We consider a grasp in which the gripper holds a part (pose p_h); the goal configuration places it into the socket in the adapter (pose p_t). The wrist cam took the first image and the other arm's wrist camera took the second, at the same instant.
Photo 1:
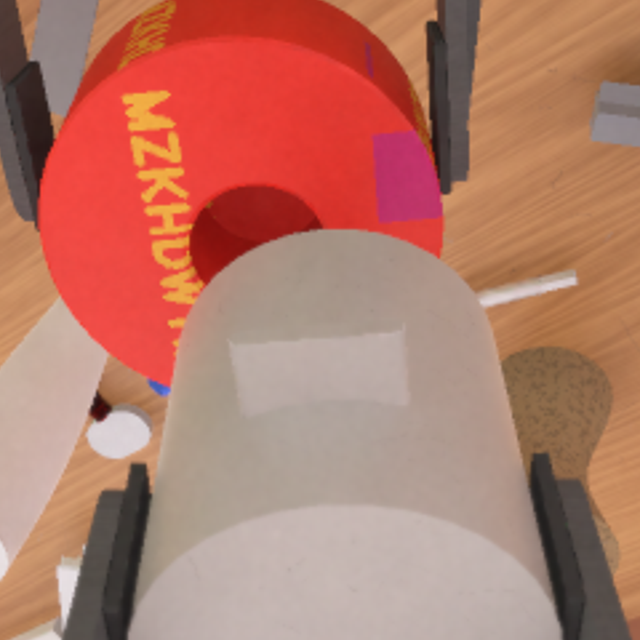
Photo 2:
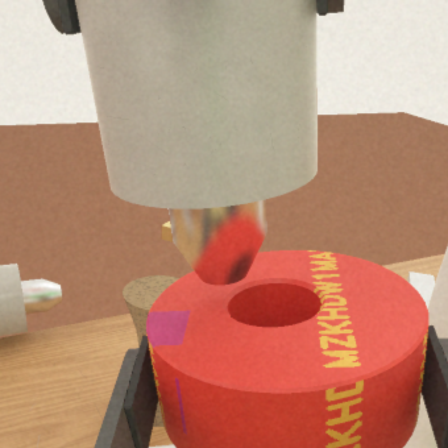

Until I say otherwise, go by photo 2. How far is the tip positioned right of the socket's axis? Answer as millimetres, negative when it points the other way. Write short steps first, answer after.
Tip at [223, 274], socket at [273, 300]
Gap along the axis ≈ 5.7 mm
Pushed straight in, it lands at [225, 294]
Its miss has a component of 47.9 px left
Scale that way ≈ 4.07 px/mm
Offset = 47.9 / 4.07 = 11.8 mm
Final answer: -11.8
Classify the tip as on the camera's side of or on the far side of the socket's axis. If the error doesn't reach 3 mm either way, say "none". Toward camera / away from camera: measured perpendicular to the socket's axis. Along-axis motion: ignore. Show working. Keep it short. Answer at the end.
Photo 2: tip at [223, 274], socket at [273, 300]
Photo 1: tip at [333, 284], socket at [257, 251]
Let g be the gap along the axis, d the offset away from photo 2's camera, and s the offset to the right in photo 2
s ≈ -11.8 mm
In photo 2 it looks 7.1 mm out along the axis: 0.88 g + 0.48 d + 0.02 s = 7.1
In photo 1 it looks 4.1 mm out along the axis: 0.48 g + 0.85 d + 0.23 s = 4.1
Solving: g = 5.7 mm, d = 4.8 mm
Final answer: far side
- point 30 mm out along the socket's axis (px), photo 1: [249, 352]
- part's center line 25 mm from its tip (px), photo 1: [335, 372]
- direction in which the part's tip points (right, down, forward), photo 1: [0.01, -0.60, 0.80]
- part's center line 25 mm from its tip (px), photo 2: [213, 173]
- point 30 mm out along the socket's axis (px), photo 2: [268, 178]
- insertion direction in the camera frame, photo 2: [0.07, 0.86, 0.50]
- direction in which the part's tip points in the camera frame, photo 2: [0.07, 0.86, 0.50]
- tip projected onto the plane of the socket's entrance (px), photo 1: [333, 267]
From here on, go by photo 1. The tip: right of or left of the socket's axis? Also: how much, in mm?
12.5 mm right
